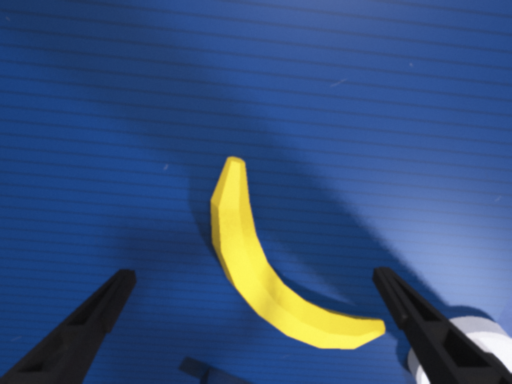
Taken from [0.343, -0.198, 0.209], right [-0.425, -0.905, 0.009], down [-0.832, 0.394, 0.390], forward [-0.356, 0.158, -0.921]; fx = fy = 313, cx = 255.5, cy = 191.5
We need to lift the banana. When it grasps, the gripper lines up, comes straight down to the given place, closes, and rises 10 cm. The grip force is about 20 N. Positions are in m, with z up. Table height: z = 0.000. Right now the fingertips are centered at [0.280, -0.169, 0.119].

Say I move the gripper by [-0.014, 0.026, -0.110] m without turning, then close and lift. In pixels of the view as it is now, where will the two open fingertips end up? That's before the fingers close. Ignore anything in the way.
[170, 204] and [288, 203]

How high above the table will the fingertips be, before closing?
0.009 m

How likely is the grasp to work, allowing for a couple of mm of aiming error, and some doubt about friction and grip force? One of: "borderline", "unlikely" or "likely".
likely

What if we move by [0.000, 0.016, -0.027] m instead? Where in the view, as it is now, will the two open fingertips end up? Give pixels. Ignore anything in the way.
[126, 249] and [316, 247]

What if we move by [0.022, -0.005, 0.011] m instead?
[95, 236] and [379, 233]
